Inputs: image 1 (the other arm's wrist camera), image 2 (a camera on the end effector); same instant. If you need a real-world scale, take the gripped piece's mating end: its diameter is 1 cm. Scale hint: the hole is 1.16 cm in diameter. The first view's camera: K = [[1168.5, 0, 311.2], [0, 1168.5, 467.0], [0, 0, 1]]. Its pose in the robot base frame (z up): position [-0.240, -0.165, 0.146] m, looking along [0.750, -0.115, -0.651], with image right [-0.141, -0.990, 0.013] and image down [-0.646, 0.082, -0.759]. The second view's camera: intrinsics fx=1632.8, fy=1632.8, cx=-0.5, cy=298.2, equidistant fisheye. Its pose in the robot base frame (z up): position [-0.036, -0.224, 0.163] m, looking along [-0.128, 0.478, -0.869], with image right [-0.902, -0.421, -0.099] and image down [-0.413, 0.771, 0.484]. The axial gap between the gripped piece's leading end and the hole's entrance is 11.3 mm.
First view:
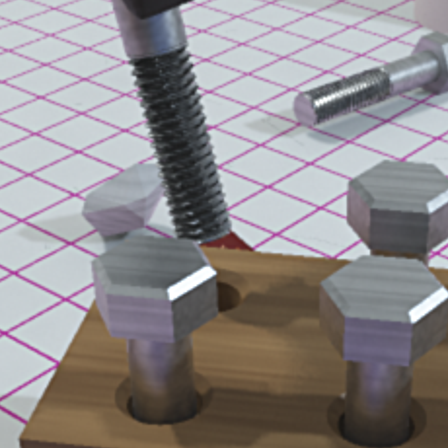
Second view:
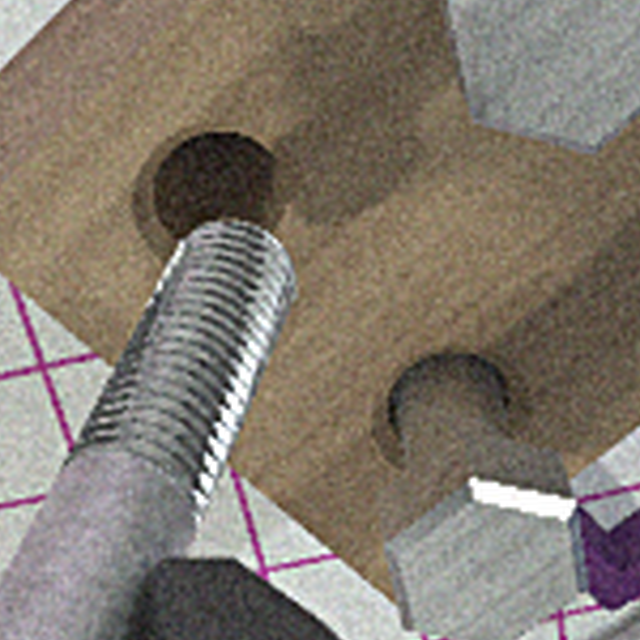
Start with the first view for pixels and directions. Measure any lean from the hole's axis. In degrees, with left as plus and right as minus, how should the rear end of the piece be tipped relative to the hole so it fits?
-11°

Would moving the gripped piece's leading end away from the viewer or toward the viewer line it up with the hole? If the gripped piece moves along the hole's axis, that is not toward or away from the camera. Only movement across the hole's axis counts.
Away

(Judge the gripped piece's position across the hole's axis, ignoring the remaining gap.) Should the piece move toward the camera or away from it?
away

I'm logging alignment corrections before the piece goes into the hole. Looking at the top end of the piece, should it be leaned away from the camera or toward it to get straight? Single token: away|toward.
toward

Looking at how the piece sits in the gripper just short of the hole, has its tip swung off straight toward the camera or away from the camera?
Its tip has swung 11° toward the camera.

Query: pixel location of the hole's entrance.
(207, 290)

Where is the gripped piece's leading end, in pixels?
(204, 234)

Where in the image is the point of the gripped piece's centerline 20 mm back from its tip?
(173, 113)

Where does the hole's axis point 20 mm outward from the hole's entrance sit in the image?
(201, 183)

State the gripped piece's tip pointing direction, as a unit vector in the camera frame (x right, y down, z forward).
[0.20, 0.85, 0.50]

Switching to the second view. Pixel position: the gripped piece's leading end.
(236, 272)

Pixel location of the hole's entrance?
(220, 202)

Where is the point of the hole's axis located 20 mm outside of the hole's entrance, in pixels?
(226, 320)

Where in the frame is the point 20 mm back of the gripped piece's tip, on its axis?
(166, 421)

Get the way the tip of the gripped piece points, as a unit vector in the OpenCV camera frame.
[0.35, -0.52, 0.78]

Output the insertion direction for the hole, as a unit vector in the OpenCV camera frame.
[0.10, -0.48, 0.87]

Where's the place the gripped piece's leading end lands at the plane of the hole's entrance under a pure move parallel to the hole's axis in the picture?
(232, 208)

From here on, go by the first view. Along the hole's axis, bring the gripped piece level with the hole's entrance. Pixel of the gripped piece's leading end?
(207, 293)

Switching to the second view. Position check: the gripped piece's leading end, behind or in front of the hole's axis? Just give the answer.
Behind

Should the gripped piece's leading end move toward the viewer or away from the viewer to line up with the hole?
Toward
